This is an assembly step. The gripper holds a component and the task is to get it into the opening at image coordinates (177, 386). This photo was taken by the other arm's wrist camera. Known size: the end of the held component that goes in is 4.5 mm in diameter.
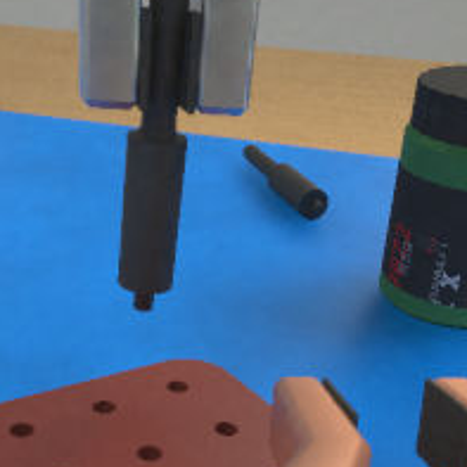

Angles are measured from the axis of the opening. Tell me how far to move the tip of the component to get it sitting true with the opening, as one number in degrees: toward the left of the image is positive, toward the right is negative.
-2°
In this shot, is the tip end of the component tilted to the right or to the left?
It's tilted to the left.
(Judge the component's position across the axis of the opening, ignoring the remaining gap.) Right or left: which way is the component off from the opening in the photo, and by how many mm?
Left, 9 mm
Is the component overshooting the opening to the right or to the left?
left
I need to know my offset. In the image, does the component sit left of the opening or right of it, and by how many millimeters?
Left of it, 9 mm
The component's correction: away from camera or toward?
Toward the camera.
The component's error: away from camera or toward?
Away from the camera.
